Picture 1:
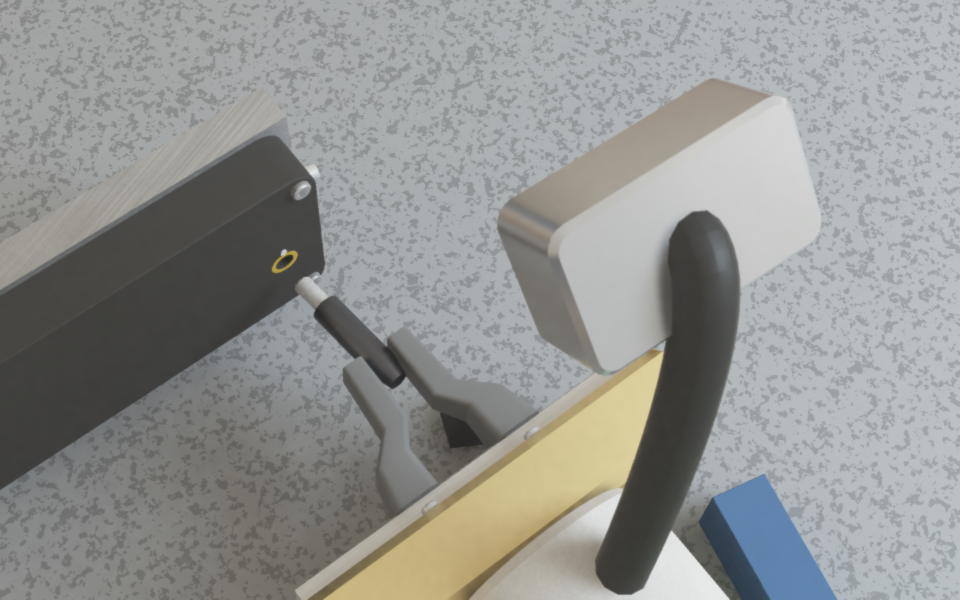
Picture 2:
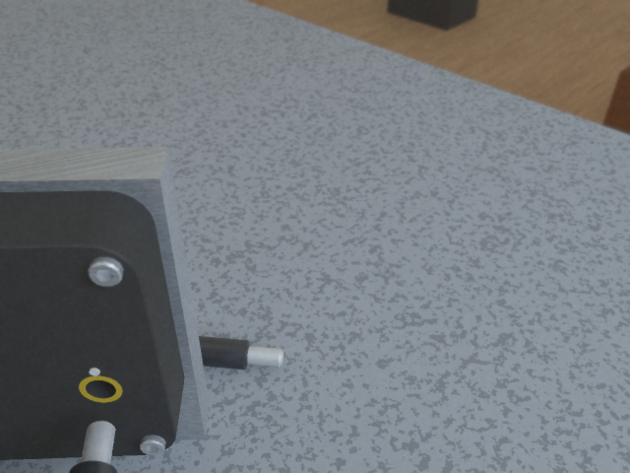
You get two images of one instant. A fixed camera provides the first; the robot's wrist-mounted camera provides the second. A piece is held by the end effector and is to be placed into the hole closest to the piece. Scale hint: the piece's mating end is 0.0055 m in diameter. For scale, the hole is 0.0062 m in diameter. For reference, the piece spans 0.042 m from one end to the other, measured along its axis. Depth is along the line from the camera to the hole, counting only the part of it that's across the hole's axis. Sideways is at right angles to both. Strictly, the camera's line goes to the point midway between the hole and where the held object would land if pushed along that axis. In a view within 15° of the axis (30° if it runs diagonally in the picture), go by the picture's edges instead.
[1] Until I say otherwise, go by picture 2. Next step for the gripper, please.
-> Swing the piece's back end 4 deg left and 4 deg to the far side, pivoting on its tip. Move the piece 2.1 mm left and 3.3 mm to the near side. Then push it straight in.
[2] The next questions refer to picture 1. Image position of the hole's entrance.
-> (284, 261)
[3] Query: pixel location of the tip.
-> (300, 282)
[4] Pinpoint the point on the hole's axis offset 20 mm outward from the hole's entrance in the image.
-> (325, 312)
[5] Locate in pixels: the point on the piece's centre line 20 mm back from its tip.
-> (345, 328)
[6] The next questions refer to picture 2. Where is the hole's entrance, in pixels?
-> (100, 389)
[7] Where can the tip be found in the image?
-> (101, 426)
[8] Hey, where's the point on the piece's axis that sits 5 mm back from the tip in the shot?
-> (98, 447)
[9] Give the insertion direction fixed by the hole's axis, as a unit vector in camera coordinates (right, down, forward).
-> [-0.04, -0.63, 0.78]
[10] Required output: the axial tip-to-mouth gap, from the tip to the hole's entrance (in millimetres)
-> 6.3
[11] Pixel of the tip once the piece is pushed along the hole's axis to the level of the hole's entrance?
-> (108, 400)
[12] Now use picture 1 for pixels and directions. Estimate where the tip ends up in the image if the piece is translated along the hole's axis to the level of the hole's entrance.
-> (288, 266)
